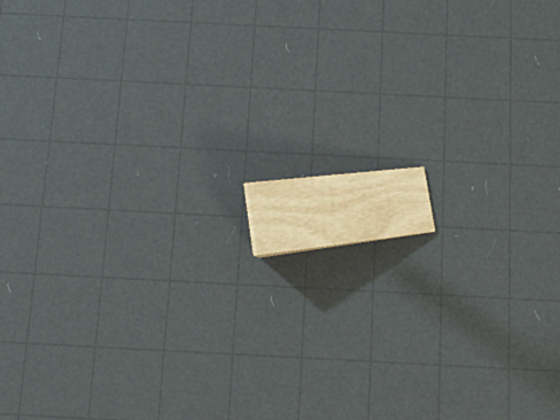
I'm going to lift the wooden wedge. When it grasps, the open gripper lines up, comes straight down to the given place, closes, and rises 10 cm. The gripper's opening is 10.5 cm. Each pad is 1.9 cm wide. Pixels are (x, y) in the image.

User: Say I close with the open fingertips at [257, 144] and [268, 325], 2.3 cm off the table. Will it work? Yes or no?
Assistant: Yes
